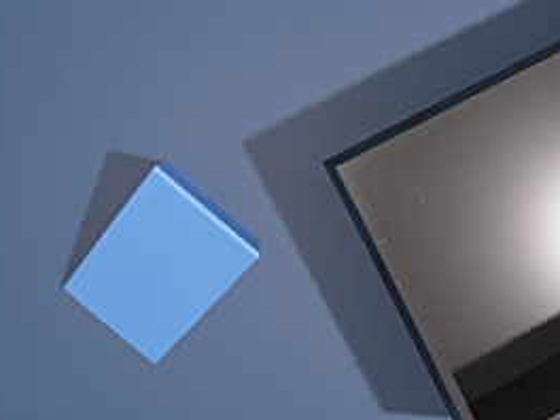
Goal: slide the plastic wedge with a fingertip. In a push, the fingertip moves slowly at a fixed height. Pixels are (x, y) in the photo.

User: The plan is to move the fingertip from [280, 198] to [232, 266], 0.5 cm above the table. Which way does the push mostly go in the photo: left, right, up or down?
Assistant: down

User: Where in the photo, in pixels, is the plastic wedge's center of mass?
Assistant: [172, 251]

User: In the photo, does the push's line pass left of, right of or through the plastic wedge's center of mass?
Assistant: Right of it

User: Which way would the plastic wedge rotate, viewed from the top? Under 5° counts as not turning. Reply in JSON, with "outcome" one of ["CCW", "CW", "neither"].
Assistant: {"outcome": "CW"}
